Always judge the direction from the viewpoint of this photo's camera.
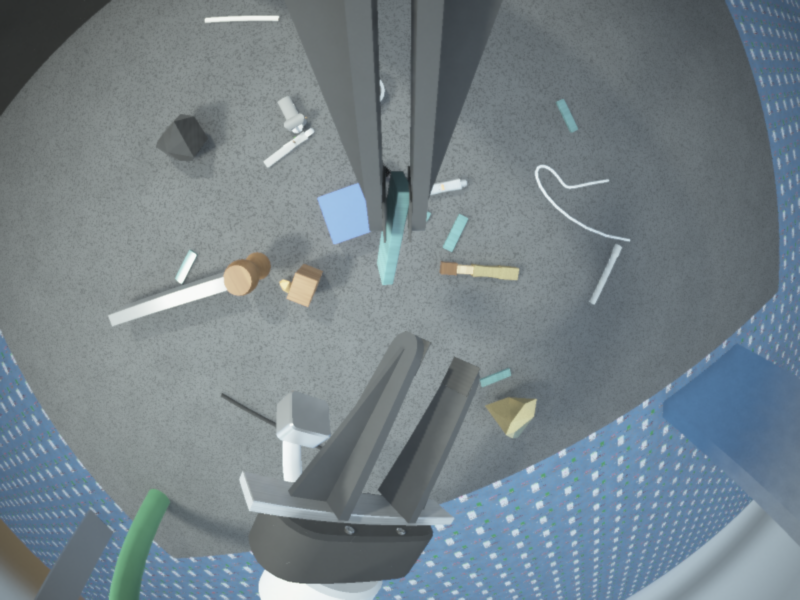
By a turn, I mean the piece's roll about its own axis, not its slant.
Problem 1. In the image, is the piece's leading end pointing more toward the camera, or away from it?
Away
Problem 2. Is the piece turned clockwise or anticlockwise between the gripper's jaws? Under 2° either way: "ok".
Anticlockwise
